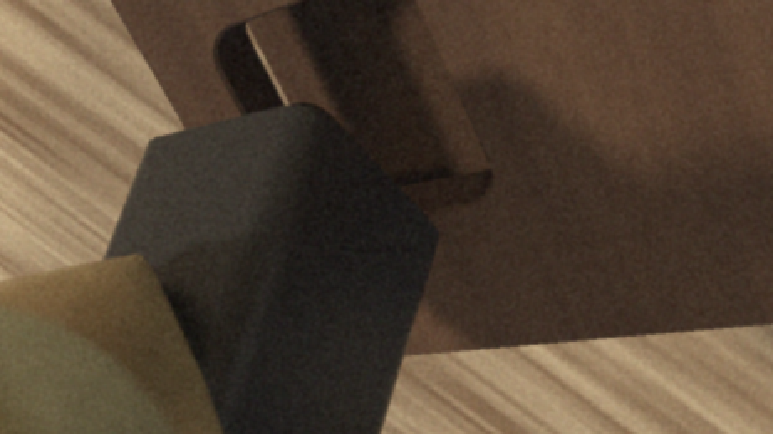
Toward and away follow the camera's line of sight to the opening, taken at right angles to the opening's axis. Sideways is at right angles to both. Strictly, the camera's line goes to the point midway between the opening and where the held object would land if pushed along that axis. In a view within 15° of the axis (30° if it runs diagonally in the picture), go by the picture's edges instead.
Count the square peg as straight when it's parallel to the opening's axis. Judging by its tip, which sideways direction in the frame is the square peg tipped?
Left
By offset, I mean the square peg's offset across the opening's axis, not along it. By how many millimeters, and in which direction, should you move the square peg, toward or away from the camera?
1.2 mm toward the camera
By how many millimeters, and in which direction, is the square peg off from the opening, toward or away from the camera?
1.2 mm away from the camera
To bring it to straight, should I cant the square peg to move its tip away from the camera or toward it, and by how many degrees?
Tip away from the camera, 13°
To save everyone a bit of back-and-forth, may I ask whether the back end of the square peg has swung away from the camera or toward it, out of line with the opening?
Away
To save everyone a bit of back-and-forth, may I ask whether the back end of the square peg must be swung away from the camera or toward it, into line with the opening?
Toward
